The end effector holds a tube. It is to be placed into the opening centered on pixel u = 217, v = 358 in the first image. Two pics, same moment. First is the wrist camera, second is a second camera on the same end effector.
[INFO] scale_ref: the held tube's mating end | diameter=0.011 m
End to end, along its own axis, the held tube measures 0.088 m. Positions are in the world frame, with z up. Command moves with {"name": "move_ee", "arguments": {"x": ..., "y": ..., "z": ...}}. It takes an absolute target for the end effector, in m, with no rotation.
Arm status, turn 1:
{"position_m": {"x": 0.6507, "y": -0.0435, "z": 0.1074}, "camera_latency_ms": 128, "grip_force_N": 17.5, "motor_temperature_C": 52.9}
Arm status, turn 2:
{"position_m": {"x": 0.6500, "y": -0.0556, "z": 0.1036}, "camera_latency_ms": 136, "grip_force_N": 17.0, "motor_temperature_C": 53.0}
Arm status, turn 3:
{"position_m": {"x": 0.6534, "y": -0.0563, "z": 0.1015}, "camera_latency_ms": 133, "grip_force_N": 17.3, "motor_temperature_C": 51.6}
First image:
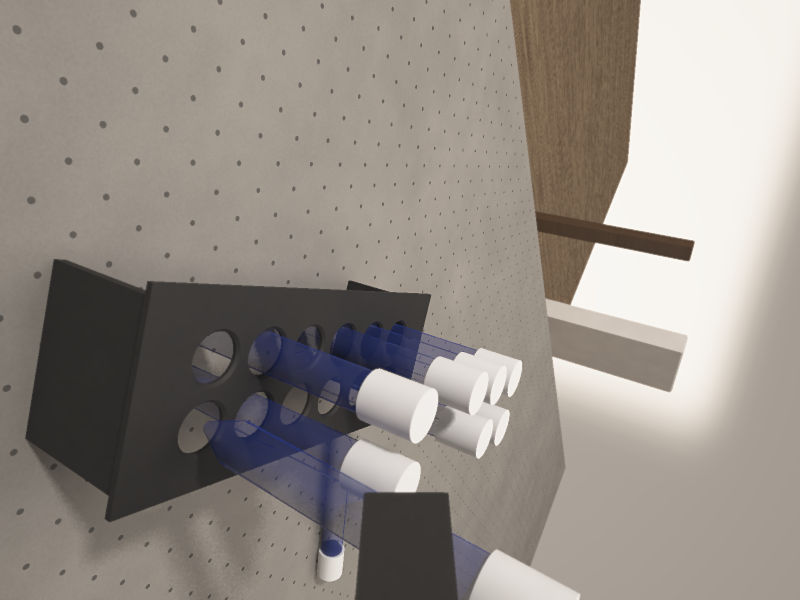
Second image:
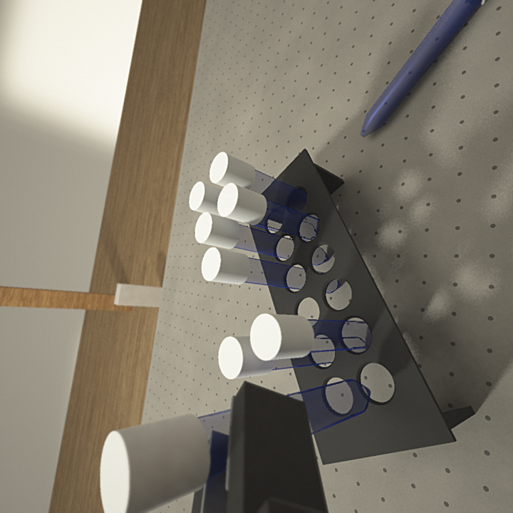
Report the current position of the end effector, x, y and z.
{"x": 0.6534, "y": -0.0563, "z": 0.1015}
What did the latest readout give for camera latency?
133 ms
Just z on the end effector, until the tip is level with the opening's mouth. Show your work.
Now at {"x": 0.6534, "y": -0.0563, "z": 0.1015}
Move by {"x": 0.0000, "y": 0.0000, "z": -0.0034}
x: 0.6534 + 0.0000 = 0.6534
y: -0.0563 + 0.0000 = -0.0563
z: 0.1015 - 0.0034 = 0.0981
So: {"name": "move_ee", "arguments": {"x": 0.6534, "y": -0.0563, "z": 0.0981}}
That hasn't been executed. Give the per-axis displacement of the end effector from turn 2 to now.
{"x": 0.0034, "y": -0.0007, "z": -0.0021}
